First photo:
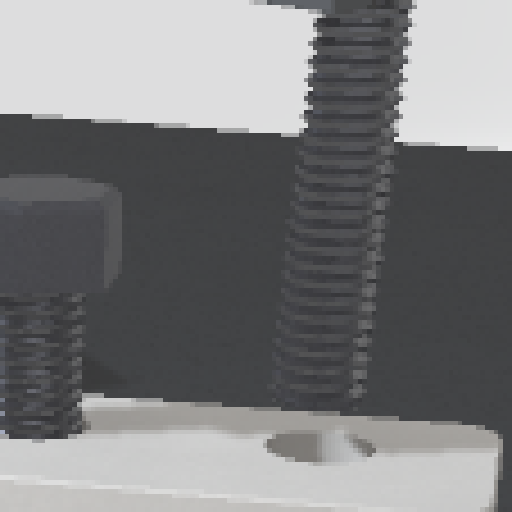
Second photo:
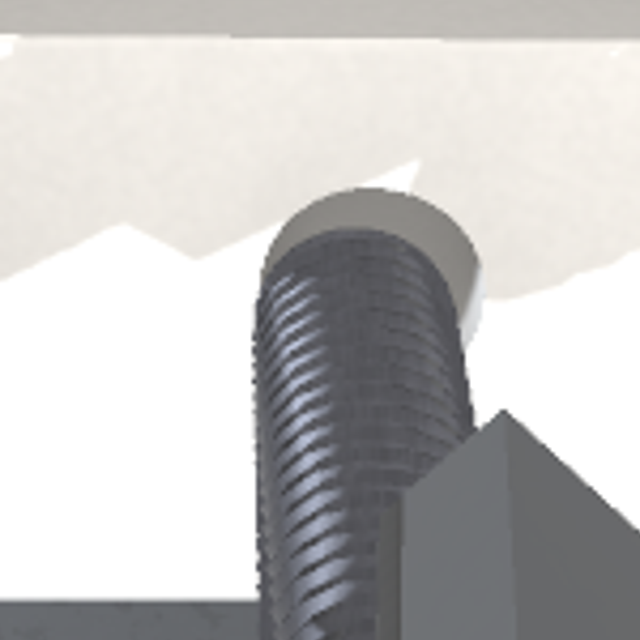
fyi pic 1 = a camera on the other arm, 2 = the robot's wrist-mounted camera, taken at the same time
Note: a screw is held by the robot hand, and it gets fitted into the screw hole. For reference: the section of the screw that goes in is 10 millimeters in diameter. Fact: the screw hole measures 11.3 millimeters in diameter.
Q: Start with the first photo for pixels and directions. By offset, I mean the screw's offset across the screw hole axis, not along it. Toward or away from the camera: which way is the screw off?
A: Away from the camera
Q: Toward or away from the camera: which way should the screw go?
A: Toward the camera
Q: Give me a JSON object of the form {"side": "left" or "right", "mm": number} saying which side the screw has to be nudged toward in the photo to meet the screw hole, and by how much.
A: {"side": "right", "mm": 1}
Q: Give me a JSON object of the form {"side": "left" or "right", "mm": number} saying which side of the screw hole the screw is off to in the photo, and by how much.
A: {"side": "left", "mm": 1}
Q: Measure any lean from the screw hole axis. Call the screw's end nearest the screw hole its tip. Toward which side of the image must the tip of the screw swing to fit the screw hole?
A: Right
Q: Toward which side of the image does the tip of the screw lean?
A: Left
